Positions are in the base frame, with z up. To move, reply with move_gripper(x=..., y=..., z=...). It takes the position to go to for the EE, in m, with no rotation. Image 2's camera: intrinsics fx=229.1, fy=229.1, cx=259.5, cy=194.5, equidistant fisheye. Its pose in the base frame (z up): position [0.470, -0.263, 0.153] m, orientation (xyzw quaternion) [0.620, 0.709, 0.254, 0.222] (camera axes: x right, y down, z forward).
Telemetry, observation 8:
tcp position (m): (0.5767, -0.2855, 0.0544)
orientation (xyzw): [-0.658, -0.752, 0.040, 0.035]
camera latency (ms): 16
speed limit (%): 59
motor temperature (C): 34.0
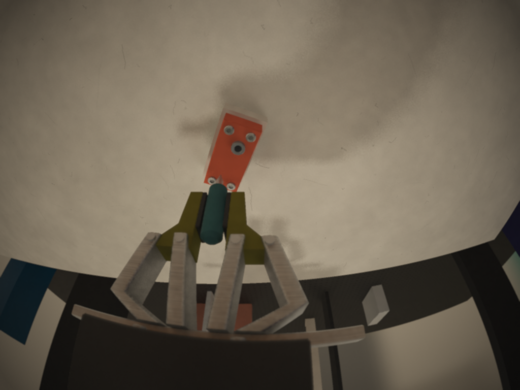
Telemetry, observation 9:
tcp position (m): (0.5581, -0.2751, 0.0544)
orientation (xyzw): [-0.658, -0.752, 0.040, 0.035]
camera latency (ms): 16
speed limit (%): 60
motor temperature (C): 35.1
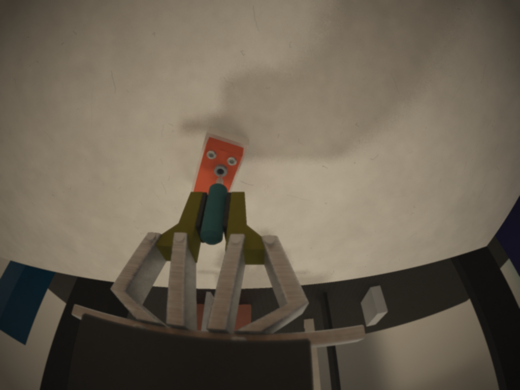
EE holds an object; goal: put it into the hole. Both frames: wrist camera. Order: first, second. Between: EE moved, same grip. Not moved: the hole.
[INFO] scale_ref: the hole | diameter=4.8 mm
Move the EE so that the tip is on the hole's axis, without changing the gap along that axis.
move_gripper(x=0.5615, y=-0.2764, z=0.0544)

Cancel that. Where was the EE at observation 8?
(0.5767, -0.2855, 0.0544)
